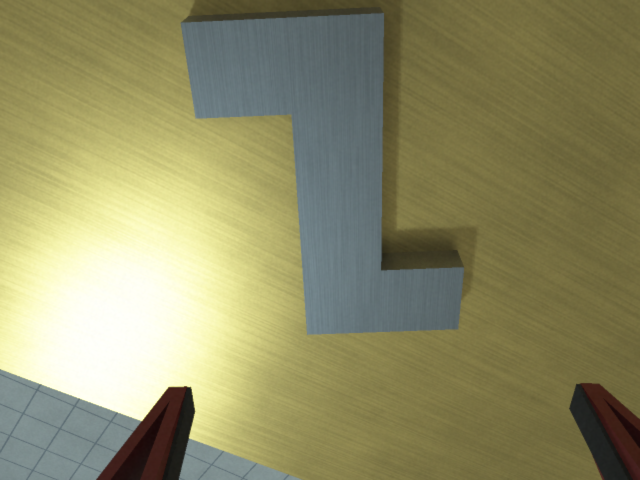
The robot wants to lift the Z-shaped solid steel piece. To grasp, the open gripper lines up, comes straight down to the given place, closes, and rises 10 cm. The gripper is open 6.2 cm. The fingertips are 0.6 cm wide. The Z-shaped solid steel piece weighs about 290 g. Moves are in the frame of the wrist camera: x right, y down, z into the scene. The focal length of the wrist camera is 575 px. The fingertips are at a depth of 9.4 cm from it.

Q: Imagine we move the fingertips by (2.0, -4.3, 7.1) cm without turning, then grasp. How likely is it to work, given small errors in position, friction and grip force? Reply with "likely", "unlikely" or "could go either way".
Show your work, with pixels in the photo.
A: Open fingertips: (317, 181) and (533, 179)
Their height above the table: 0.7 cm
Way in: a finger hits the Z-shaped solid steel piece at (315, 194).
Answer: unlikely

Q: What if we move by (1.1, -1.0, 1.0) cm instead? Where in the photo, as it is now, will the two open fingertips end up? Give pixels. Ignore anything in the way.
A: (266, 328) and (607, 325)

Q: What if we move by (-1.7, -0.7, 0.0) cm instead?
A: (91, 357) and (469, 354)

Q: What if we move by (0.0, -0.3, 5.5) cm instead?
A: (240, 330) and (479, 328)

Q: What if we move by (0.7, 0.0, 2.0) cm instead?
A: (252, 371) and (565, 369)

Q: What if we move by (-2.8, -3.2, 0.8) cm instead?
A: (47, 209) and (395, 206)
